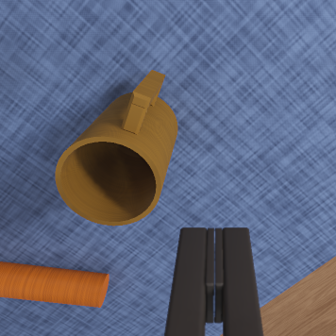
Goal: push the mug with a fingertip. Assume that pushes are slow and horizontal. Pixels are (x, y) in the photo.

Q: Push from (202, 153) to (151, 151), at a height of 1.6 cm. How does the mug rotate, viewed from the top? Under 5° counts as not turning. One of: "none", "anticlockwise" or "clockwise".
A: clockwise

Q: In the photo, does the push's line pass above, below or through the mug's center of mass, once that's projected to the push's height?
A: Below it

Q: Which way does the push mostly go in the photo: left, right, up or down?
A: left
